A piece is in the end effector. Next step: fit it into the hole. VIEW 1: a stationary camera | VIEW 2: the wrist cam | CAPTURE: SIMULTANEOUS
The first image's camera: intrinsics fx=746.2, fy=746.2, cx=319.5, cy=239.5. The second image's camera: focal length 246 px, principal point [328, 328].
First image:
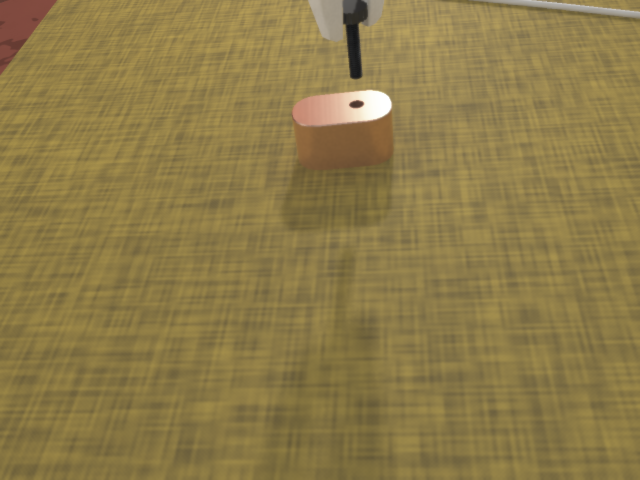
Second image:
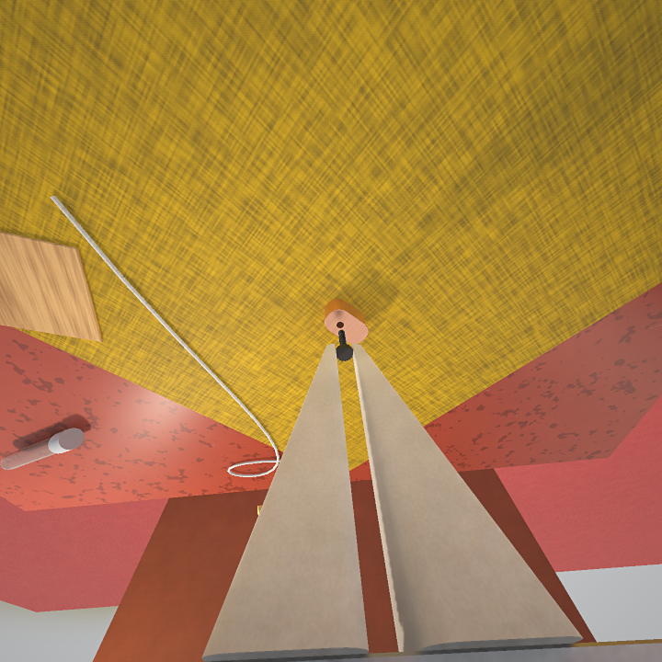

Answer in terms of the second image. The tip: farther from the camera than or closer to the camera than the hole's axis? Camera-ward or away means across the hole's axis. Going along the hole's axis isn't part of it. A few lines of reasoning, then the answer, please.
The second image: tip at [341, 332], hole at [340, 325]
The first image: tip at [356, 76], hole at [356, 104]
Let g be the gap along the axis, d the offset away from the second image's camera, and s the offset to the right in the second image
s ≈ 0.2 mm
In the second image it looks 4.5 mm out along the axis: 0.52 g + 0.86 d = 4.5
In the first image it looks 8.3 mm out along the axis: 0.85 g + 0.36 d - 0.38 s = 8.3
Solving: g = 10.3 mm, d = -1.0 mm
Answer: closer
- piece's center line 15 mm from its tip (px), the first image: [352, 30]
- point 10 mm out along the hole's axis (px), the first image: [354, 75]
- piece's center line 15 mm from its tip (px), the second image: [343, 346]
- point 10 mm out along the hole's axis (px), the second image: [341, 333]
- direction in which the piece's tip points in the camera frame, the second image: [-0.03, -0.52, 0.85]
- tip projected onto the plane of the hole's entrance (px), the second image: [340, 323]
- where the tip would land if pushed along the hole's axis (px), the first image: [358, 105]
